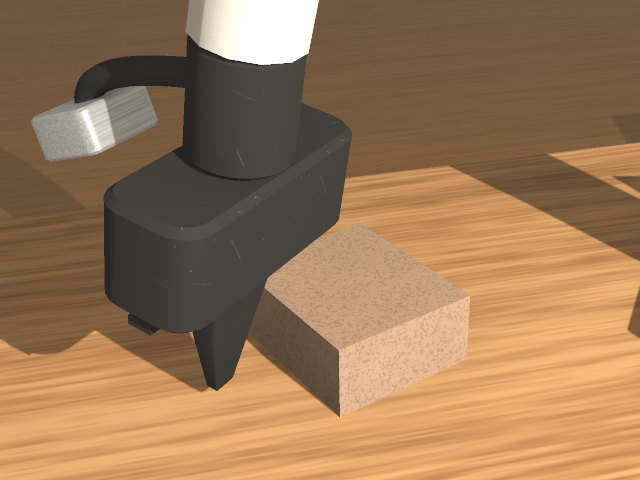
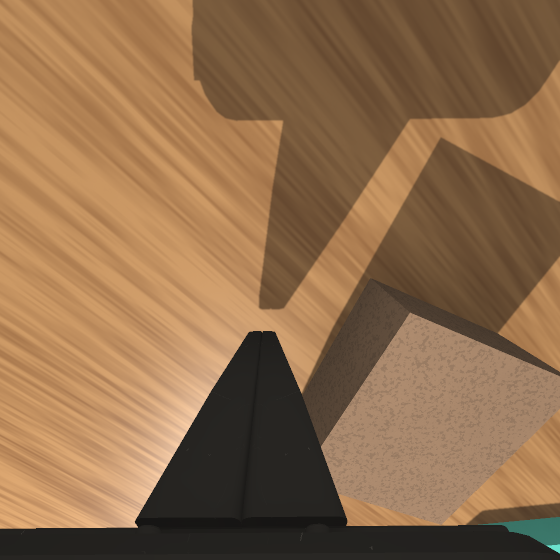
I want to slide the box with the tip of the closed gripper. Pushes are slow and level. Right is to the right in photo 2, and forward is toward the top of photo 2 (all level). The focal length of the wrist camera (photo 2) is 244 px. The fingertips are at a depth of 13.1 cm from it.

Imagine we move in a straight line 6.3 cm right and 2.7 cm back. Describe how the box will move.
It slides along with almost no turn.

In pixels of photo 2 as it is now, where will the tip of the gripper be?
[374, 376]

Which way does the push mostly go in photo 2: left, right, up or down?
right
